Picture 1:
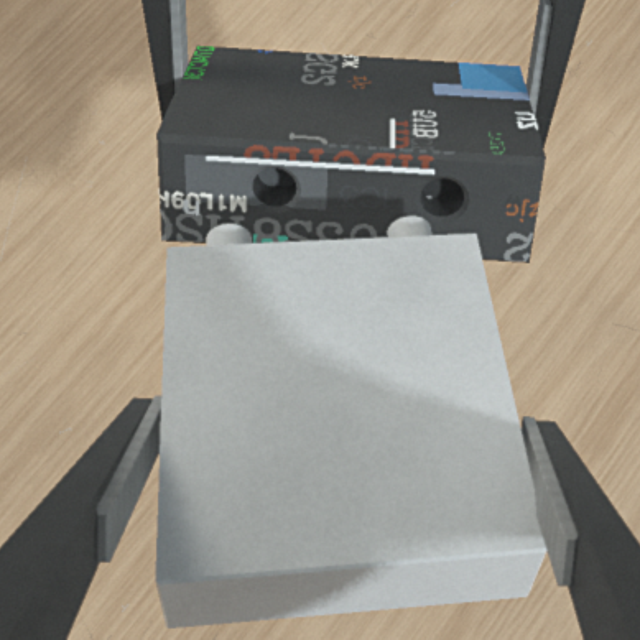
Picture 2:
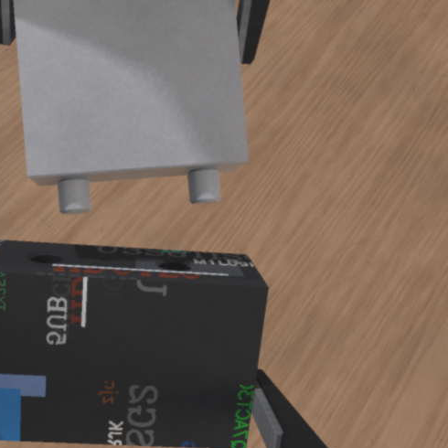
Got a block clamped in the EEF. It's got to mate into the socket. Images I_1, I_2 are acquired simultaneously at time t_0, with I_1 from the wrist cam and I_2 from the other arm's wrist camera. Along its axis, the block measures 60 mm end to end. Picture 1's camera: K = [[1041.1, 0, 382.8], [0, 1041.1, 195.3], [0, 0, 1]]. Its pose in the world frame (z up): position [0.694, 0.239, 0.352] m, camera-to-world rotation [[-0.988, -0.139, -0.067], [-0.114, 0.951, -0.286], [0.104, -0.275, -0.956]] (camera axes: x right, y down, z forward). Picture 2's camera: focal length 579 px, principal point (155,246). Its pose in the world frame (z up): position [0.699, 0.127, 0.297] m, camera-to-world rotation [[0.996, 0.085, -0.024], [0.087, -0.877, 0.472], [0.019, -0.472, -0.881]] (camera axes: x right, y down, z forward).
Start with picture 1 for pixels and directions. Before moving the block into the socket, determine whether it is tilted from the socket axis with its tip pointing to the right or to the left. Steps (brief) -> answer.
Tip at (319,232)
50 mm back along its center line: (346,518)
If it were straight, that would be at (294,442)
The difference has a component of 59.3 px to the right
At about 7.87 px/mm, that's 59.3 / 7.87 = 7.5 mm
Its rear end leans asin(7.5 / 50) = 9° that way, so its tip points to the left
Final answer: left

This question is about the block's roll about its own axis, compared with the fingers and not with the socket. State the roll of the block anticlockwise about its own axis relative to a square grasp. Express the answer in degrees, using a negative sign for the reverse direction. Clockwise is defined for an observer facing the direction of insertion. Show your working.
Across its tip, its midline runs from (207,237) to (429,227)
Square in the fingers, that would run from (207,237) to (429,227)
So it's rolled about 0°
Final answer: 0

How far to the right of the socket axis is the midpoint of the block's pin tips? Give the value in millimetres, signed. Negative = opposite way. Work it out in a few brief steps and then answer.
Tip at (319,232), socket at (358,194)
Gap along the axis ≈ 12.8 mm
Pushed straight in, it lands at (324,194)
Its miss has a component of 34.0 px to the left
Scale that way ≈ 5.71 px/mm
Offset = 34.0 / 5.71 = 6.0 mm
Final answer: -6.0

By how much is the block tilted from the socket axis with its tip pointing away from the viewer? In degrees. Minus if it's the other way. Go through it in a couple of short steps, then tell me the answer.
If it were straight, the block would be seen about 31° from end-on
It's seen about 49° from end-on
Its rear end leans 49 - 31 = 18° away from the viewer, so its tip points toward the viewer
Final answer: -18

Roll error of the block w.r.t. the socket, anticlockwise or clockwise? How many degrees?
anticlockwise, 1°
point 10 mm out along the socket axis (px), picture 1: (356,223)
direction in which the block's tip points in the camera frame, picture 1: [-0.11, -0.73, 0.67]
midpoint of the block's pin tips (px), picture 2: (141,208)
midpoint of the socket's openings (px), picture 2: (111,260)
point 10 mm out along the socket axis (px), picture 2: (114,218)
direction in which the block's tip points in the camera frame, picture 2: [0.08, 1.00, -0.02]
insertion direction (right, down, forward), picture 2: [-0.07, 0.96, 0.28]
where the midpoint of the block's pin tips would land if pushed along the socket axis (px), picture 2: (137,261)
